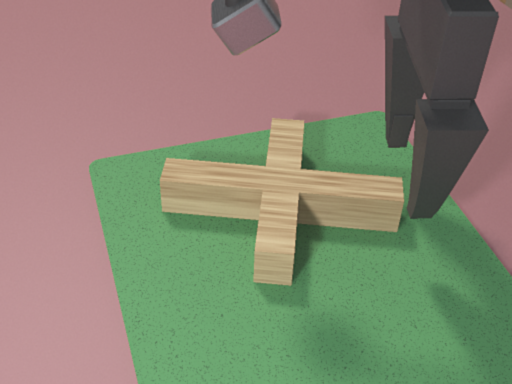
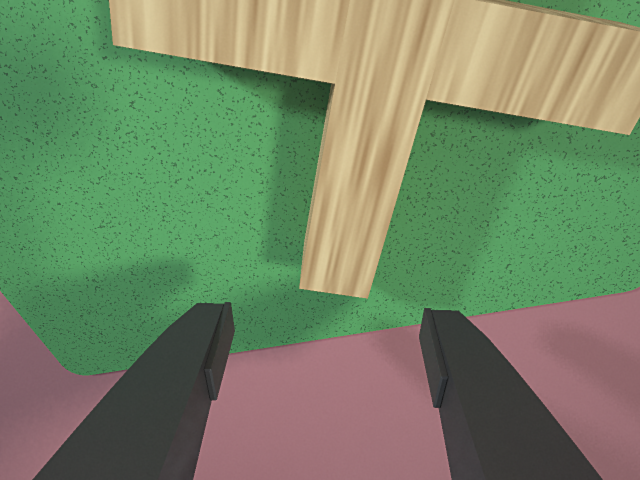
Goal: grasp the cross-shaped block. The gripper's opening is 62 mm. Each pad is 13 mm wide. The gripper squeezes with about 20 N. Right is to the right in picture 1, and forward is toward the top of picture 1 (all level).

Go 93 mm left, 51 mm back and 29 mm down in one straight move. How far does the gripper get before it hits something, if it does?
About 51 mm
